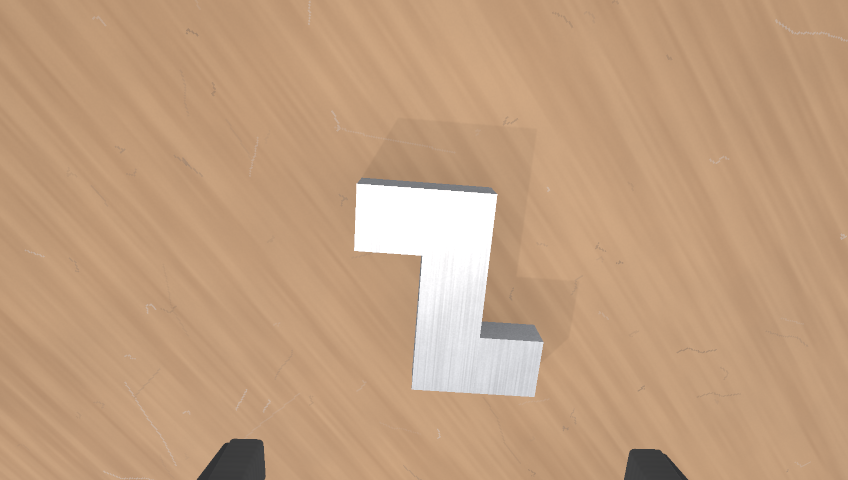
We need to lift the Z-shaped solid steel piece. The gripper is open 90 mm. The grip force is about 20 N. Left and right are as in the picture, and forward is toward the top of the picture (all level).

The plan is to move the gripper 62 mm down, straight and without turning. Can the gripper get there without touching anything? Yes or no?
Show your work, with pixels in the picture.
Path of the gripper's tip: [446, 463] to [437, 341]
Height above the table: 106 mm to 44 mm
Nothing is in the way.
Answer: Yes
